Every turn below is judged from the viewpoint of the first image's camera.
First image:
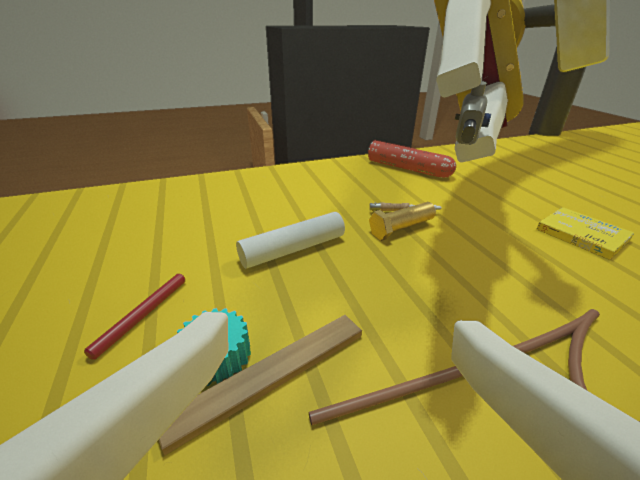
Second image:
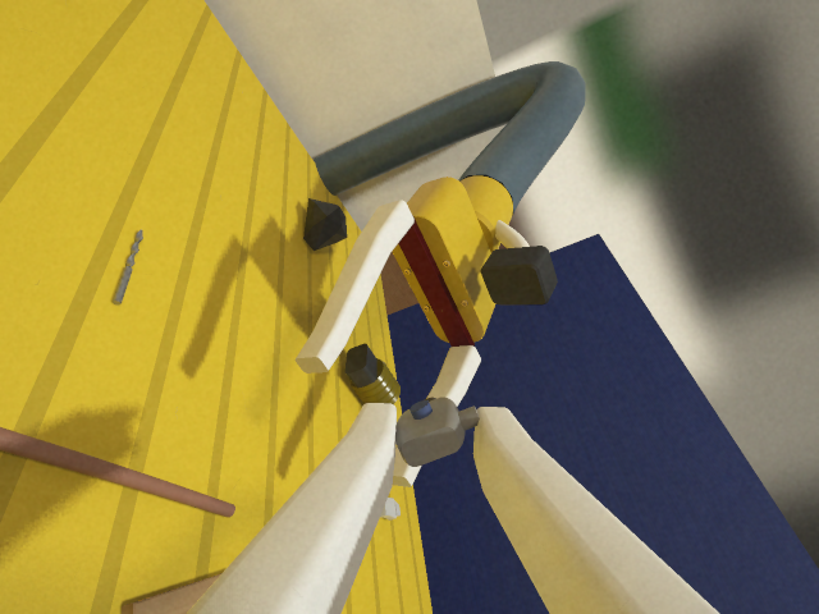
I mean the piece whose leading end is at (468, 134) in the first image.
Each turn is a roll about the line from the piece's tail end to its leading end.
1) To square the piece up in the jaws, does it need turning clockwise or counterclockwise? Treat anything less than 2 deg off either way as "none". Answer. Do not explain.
Counterclockwise

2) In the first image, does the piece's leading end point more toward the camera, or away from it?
Toward

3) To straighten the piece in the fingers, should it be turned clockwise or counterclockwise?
Counterclockwise
